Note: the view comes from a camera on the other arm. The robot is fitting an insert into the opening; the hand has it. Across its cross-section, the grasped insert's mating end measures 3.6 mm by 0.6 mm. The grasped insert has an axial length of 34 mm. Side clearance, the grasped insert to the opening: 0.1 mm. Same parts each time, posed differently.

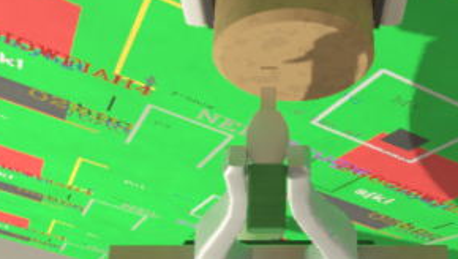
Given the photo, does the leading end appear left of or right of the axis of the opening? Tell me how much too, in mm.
0.0 mm
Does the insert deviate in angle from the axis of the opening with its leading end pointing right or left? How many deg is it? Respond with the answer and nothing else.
0°
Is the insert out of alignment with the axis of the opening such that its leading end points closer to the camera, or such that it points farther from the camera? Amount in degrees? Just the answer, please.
0°
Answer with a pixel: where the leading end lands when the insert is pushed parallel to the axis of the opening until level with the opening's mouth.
(268, 67)

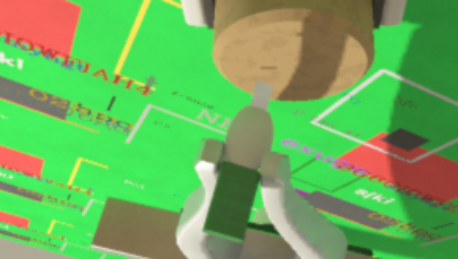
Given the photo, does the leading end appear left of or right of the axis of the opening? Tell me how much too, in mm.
Left, 0.8 mm
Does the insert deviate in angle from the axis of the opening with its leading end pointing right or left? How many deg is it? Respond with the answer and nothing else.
Right, 13°
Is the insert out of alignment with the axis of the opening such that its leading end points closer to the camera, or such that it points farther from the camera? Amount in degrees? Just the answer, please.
Closer, 4°
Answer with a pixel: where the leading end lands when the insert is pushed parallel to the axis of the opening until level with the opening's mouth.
(265, 46)

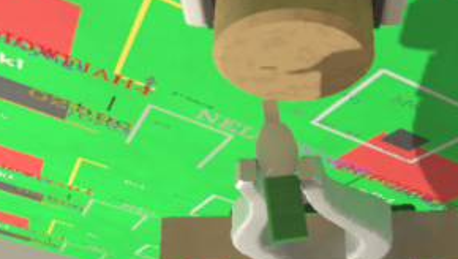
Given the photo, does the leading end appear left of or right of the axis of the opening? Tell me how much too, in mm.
Right, 0.2 mm
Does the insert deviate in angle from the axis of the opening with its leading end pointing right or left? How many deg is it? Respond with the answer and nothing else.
Left, 8°
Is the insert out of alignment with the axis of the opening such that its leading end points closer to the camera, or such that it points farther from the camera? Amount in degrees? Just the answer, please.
Closer, 3°
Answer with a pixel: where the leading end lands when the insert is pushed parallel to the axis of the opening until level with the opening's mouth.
(269, 78)

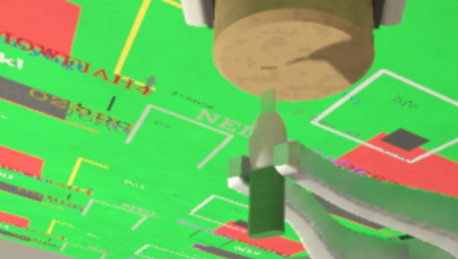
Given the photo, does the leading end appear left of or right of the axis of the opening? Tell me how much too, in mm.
Left, 0.1 mm
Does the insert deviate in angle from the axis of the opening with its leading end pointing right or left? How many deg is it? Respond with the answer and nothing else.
0°
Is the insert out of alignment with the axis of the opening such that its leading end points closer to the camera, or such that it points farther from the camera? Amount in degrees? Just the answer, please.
0°
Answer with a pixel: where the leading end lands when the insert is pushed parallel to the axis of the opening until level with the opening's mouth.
(268, 67)

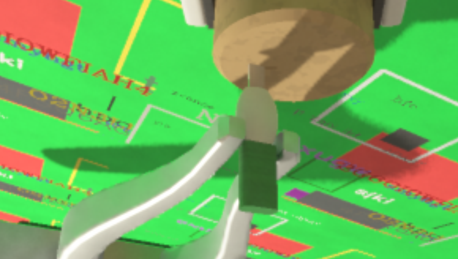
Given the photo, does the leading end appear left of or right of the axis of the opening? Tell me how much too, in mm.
Left, 2.9 mm
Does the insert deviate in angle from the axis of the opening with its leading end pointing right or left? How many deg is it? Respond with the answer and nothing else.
Left, 2°
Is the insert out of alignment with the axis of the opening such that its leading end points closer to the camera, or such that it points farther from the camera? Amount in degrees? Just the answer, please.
0°
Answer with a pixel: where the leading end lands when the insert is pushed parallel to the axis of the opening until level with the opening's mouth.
(256, 56)

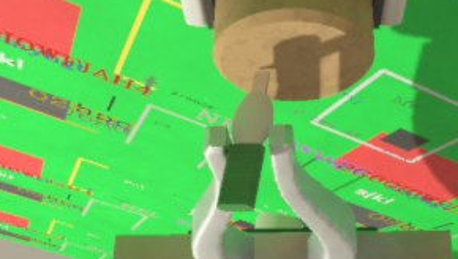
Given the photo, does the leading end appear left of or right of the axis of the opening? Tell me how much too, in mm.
Left, 1.4 mm
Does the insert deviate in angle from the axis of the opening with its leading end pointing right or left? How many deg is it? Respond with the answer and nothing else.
Right, 9°
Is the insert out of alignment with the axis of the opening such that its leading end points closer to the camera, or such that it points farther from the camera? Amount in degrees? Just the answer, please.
Farther, 2°
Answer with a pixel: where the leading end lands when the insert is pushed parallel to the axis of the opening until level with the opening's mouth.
(262, 68)

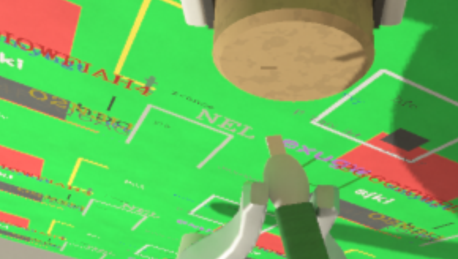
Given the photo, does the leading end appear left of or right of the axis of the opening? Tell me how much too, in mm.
Right, 1.2 mm
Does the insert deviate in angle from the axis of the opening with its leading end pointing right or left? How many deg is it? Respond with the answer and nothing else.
Left, 13°
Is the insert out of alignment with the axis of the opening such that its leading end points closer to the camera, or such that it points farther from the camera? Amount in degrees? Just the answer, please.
Farther, 12°
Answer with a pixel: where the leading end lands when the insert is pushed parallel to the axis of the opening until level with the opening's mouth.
(274, 75)

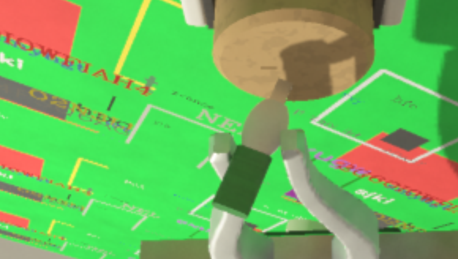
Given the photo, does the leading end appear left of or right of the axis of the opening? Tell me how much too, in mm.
Right, 3.9 mm
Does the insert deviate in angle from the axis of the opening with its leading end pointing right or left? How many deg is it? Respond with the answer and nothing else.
Right, 20°
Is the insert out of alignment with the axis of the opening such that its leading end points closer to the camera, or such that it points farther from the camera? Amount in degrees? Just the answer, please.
Farther, 1°
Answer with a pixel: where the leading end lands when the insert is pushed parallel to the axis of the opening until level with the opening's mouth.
(285, 71)
